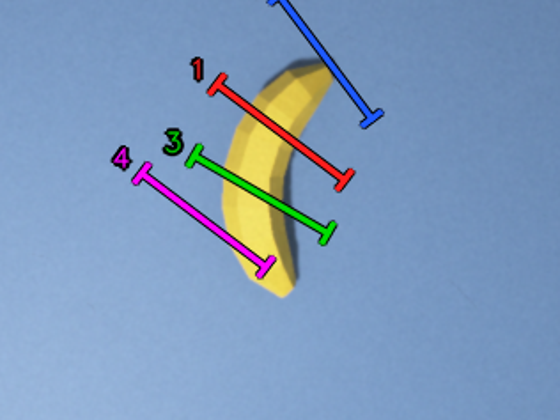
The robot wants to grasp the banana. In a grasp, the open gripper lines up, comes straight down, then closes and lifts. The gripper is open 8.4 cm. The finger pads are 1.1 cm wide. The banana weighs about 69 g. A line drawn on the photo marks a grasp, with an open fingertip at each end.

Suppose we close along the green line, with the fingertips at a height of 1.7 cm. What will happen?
It slips out of the fingers as they lift.
